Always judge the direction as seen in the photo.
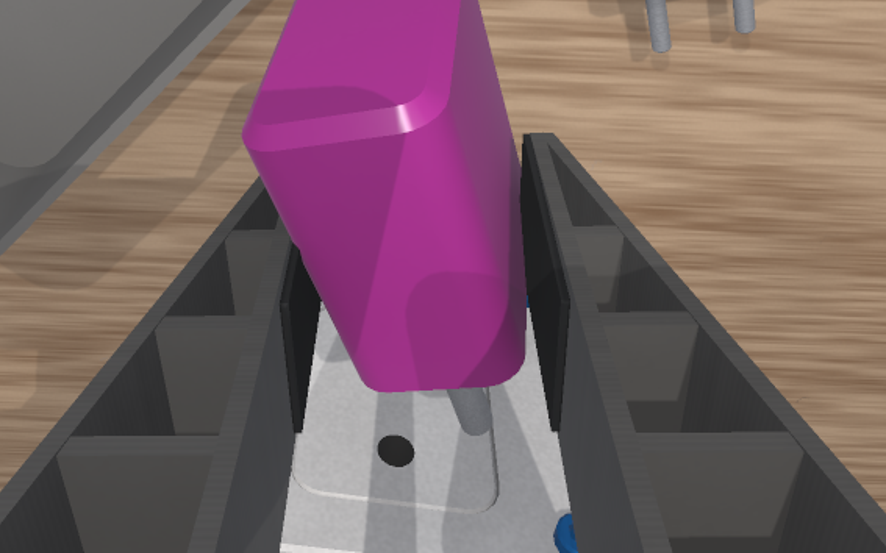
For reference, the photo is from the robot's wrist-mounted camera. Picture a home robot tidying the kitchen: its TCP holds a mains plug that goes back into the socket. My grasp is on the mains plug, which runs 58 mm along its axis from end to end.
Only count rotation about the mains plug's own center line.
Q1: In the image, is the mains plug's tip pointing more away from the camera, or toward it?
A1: away
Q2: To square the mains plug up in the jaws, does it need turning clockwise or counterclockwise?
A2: counterclockwise
